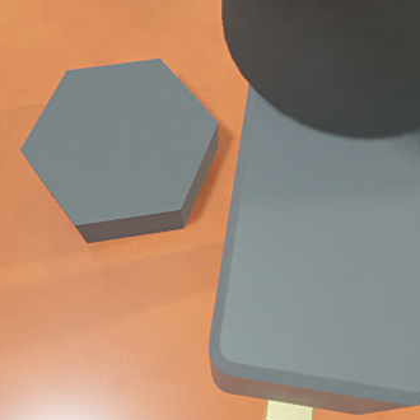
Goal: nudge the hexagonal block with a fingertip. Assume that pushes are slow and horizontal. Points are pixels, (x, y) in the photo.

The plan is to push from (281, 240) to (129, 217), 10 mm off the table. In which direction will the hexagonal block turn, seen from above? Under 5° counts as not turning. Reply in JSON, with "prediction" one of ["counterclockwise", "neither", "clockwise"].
{"prediction": "clockwise"}

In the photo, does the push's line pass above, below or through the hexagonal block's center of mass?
Below it

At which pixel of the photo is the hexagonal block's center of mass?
(124, 148)

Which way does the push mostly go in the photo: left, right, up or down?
left
